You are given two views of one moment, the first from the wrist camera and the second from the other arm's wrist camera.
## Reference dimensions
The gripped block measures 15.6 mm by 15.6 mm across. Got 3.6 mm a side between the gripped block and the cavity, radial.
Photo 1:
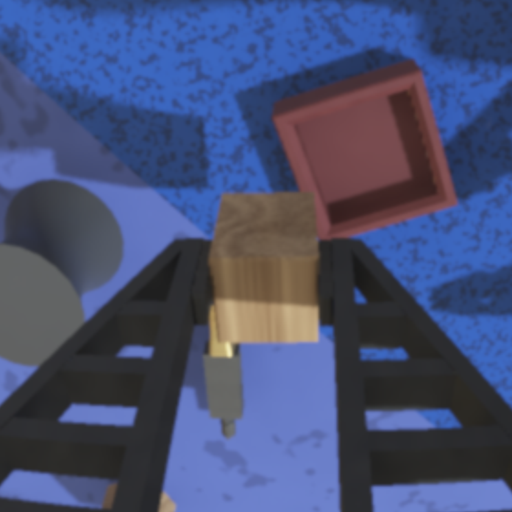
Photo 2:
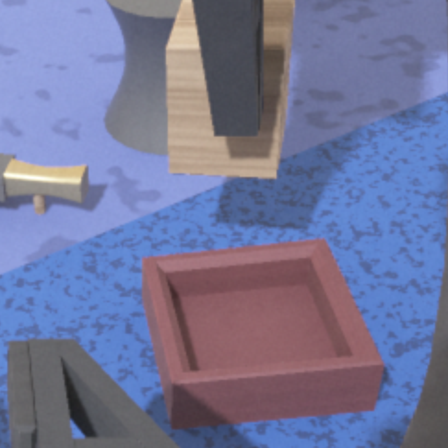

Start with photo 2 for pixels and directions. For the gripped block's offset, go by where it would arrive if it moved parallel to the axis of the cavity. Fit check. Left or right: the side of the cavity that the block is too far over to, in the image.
Left
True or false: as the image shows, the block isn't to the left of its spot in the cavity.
False
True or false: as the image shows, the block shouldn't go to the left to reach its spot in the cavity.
True
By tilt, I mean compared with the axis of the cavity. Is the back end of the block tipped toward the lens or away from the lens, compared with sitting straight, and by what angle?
Toward the lens, 2°
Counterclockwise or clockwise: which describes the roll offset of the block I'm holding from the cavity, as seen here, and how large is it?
Clockwise, 19°.
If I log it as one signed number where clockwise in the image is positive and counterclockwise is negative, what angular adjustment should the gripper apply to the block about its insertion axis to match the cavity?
-19°
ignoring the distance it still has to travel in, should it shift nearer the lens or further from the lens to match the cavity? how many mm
nearer the lens, 18.6 mm
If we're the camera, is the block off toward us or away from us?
away from us
